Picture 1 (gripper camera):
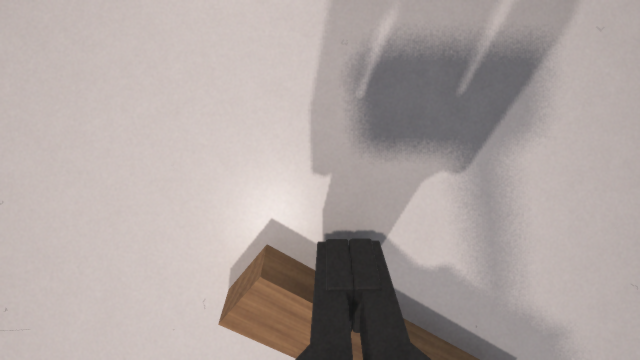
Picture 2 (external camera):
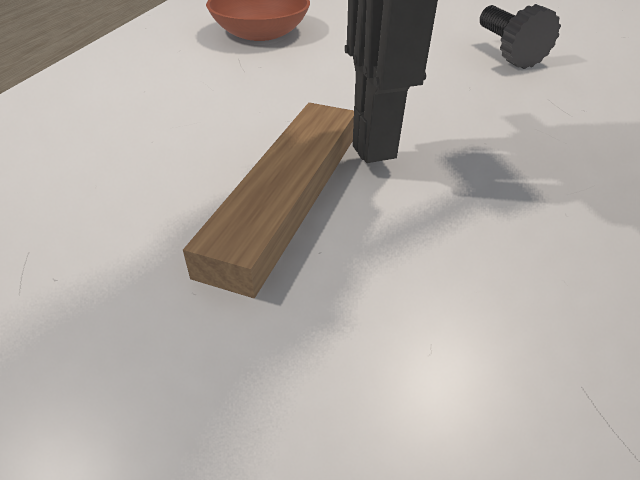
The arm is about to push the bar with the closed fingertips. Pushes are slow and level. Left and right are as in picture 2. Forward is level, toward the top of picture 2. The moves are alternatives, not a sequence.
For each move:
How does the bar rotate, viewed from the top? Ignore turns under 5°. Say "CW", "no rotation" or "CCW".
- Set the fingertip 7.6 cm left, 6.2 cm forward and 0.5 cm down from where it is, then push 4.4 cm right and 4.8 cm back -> CW
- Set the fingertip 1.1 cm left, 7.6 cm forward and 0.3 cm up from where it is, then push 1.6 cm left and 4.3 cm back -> no rotation
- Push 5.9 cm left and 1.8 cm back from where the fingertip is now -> CCW
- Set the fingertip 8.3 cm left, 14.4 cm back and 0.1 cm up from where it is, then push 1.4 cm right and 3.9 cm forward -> no rotation
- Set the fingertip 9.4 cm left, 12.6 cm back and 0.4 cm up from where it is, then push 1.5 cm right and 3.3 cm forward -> no rotation
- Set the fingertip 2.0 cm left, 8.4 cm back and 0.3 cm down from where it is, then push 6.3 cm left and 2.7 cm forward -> CW
